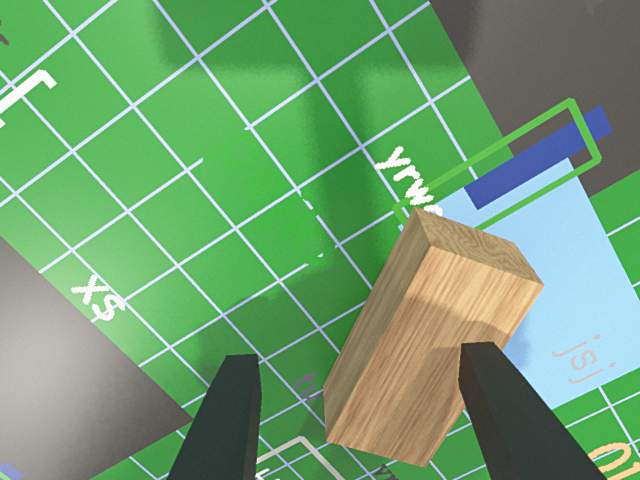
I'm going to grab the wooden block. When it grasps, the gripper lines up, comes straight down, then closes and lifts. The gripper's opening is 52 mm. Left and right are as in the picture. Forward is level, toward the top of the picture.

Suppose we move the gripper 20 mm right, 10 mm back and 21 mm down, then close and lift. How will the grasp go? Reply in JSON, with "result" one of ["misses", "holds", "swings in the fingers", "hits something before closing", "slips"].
{"result": "holds"}

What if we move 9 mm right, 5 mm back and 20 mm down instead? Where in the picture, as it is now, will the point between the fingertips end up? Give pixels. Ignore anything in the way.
(382, 334)

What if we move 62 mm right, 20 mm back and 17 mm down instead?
(554, 379)
